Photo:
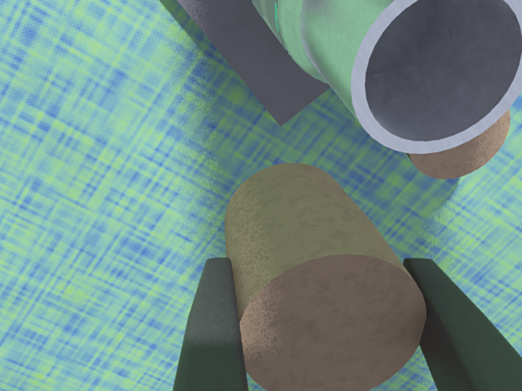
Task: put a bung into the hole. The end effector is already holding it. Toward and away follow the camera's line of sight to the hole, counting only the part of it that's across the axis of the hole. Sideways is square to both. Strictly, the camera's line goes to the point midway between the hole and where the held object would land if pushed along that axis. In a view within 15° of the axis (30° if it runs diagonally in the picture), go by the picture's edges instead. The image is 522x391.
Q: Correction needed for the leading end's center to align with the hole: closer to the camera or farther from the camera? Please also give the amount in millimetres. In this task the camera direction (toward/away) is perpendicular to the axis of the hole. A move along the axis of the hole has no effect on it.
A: closer, 5 mm
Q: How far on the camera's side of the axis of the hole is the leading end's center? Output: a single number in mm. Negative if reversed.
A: -5
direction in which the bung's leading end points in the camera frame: [-0.02, -0.57, 0.82]
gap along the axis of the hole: 3 mm
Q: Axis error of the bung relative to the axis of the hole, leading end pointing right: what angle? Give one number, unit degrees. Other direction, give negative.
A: 0.9
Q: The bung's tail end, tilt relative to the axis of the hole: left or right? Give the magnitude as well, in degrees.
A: left, 0.9°
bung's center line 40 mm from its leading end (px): [328, 328]
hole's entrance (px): [442, 68]
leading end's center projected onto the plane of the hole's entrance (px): [281, 211]
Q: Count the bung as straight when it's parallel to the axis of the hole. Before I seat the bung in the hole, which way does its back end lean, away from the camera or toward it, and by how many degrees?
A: Toward the camera, by 1.9 degrees.
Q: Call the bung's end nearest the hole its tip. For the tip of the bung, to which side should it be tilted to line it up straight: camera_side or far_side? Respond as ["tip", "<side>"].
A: ["tip", "camera_side"]
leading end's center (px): [284, 218]
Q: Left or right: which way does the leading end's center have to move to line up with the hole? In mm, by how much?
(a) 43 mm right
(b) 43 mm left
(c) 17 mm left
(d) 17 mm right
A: a
